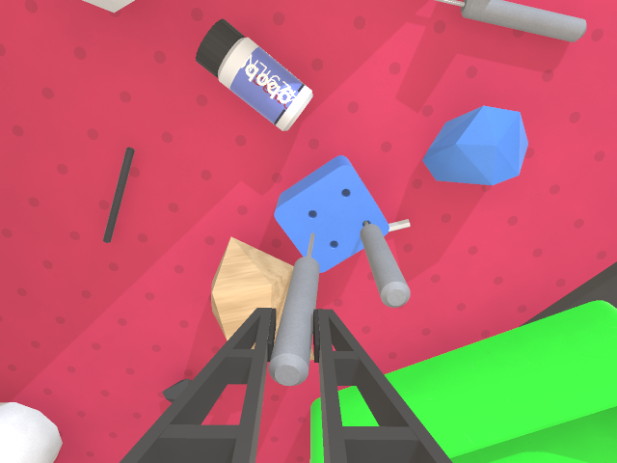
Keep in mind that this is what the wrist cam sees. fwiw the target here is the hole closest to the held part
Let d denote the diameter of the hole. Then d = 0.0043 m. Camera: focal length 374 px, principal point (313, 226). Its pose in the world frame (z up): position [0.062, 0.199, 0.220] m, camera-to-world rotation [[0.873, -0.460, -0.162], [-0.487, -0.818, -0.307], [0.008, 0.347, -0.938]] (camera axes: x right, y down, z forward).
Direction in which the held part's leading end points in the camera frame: [0.06, -0.35, 0.94]
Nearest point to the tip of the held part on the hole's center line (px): (312, 221)
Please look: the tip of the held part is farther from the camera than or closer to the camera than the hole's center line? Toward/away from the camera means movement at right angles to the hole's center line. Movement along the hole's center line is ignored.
Farther
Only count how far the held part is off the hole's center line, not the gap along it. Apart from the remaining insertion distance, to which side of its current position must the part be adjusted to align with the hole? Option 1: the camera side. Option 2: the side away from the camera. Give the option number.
1
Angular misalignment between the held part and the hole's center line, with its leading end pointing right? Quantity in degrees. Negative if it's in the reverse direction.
4
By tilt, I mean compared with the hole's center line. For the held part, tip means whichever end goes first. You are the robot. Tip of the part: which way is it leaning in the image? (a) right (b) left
a
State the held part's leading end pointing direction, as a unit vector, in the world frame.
[0.06, -0.04, -1.00]
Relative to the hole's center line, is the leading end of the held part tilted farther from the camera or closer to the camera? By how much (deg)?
0°
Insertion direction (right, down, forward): [-0.01, -0.35, 0.94]
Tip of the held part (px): (313, 232)
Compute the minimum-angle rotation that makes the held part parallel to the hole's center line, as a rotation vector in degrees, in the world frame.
[2, 4, 0]
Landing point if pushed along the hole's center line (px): (313, 225)
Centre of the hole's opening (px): (312, 214)
